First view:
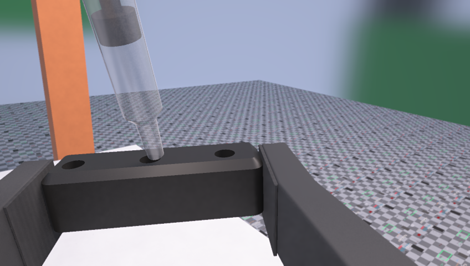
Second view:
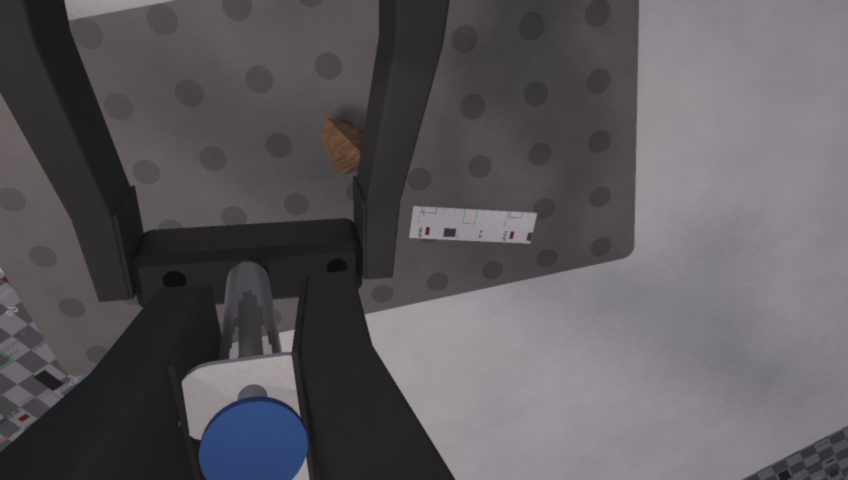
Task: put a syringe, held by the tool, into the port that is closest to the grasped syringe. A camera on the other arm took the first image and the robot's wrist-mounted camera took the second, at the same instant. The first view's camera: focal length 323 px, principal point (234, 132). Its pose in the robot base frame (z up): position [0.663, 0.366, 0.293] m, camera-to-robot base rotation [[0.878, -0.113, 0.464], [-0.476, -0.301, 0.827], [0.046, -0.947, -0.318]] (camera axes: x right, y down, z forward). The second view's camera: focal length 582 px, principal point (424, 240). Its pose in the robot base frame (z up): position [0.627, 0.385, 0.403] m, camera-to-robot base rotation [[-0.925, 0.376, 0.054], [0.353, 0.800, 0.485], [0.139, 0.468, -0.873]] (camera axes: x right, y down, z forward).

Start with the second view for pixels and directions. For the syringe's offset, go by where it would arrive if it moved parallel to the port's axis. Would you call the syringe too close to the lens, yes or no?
Yes
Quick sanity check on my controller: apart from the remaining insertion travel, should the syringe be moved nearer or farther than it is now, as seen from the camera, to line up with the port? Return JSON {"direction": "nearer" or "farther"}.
{"direction": "farther"}
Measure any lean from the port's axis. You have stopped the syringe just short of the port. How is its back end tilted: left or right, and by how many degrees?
Right, 2°
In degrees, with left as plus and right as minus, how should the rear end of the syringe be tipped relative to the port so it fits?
+2°
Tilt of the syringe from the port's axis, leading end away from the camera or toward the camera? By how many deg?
Away, 18°
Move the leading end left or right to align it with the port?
Right
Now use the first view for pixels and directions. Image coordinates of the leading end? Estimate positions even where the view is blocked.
(155, 154)
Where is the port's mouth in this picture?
(150, 158)
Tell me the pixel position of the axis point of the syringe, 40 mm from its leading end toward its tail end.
(114, 18)
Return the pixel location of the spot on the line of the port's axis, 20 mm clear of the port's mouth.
(141, 95)
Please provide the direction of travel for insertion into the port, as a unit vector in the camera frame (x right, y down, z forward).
[0.04, 0.94, 0.33]
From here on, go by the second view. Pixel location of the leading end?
(247, 268)
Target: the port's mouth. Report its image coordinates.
(258, 274)
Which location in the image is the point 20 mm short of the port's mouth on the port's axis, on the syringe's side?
(257, 312)
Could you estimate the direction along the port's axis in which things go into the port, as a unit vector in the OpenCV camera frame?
[-0.23, -0.46, 0.86]
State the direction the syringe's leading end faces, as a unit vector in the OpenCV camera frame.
[-0.29, -0.17, 0.94]
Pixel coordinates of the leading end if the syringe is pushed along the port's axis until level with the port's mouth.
(247, 263)
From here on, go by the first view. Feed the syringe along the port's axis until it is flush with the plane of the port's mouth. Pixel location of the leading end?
(157, 163)
